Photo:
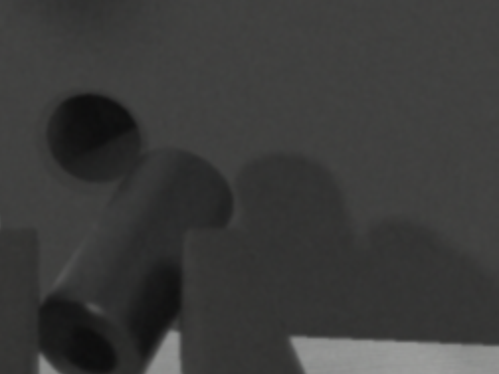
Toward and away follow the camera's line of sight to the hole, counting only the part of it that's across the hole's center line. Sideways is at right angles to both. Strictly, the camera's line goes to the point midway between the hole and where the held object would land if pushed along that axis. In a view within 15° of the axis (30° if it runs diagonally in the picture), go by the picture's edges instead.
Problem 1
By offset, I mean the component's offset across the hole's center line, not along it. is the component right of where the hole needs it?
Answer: yes

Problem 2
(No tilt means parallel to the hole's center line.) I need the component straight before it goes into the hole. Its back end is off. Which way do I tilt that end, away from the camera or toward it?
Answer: Toward the camera.

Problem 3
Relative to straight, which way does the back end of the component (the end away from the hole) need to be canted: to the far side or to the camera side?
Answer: Camera side

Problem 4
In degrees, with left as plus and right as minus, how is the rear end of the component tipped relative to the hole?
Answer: +3.9°

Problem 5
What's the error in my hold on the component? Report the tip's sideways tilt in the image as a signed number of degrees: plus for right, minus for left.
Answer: 3.9°

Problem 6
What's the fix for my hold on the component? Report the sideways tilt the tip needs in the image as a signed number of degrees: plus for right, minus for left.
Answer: -3.9°

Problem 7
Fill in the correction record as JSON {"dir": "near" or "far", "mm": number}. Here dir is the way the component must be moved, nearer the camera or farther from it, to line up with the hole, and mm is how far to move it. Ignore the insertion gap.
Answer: {"dir": "far", "mm": 10.2}

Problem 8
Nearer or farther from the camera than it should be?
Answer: nearer
